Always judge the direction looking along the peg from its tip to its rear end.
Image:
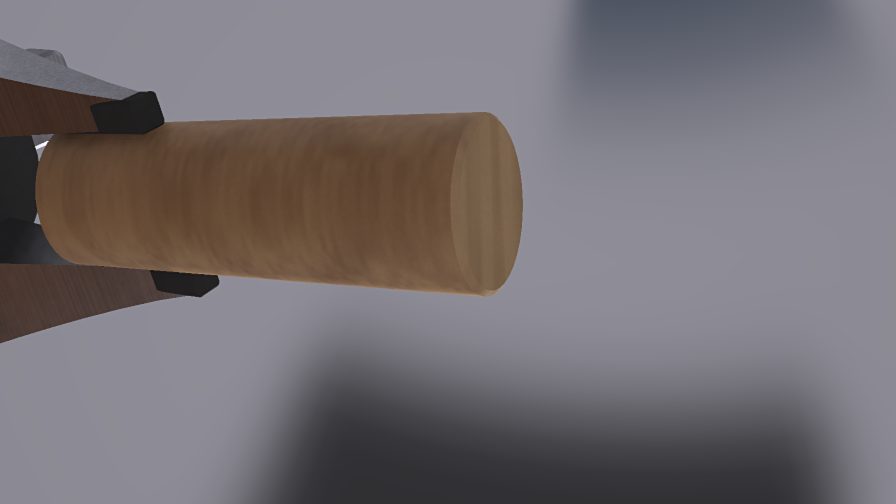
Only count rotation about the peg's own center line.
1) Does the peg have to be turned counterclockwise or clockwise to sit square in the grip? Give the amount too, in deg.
counterclockwise, 19.8°
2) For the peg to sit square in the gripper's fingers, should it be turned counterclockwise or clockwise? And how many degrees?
counterclockwise, 19.8°
